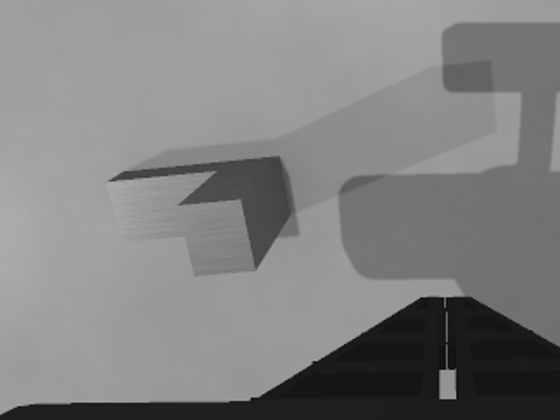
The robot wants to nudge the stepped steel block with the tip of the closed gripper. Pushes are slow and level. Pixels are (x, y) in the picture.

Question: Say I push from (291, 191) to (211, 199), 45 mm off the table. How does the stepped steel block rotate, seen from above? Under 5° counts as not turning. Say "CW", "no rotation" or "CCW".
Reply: CCW

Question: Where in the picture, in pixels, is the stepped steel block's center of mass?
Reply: (216, 207)

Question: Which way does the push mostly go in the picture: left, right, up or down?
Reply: left
